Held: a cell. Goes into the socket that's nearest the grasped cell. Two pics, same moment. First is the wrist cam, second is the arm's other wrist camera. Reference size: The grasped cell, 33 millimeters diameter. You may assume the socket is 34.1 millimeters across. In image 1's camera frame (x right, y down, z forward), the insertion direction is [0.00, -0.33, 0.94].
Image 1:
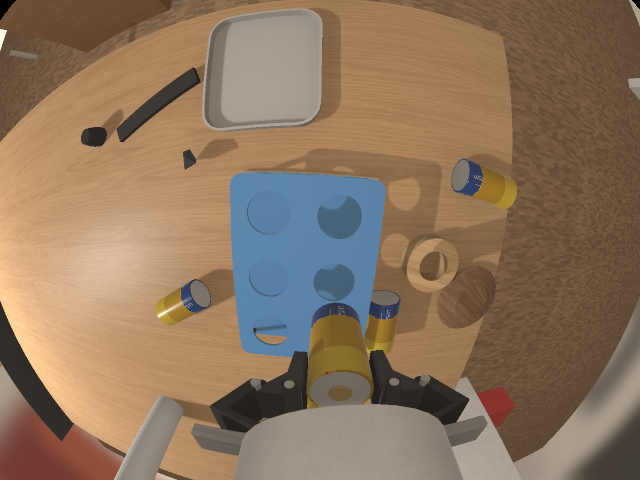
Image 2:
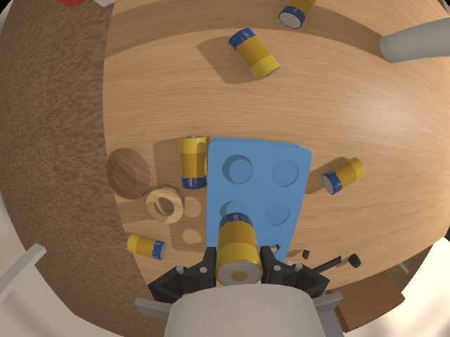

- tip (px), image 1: x=335, y=323
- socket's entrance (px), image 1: x=334, y=283
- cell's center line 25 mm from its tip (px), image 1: x=337, y=346
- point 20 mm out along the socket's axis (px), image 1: x=335, y=294
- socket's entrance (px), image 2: x=233, y=213
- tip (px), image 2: x=235, y=226
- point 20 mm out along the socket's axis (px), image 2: x=234, y=222
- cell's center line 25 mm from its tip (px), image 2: x=237, y=243
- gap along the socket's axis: 43 mm
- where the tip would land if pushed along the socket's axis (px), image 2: x=234, y=206
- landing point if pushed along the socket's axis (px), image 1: x=333, y=293
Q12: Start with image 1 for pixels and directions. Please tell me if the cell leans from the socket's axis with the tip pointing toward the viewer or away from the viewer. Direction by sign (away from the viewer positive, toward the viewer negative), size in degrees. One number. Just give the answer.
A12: 0
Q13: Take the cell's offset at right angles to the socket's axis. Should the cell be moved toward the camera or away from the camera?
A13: toward the camera
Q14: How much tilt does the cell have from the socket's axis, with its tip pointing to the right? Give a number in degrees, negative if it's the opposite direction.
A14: 0
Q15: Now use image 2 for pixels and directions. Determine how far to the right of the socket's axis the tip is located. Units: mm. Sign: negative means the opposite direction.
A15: 1
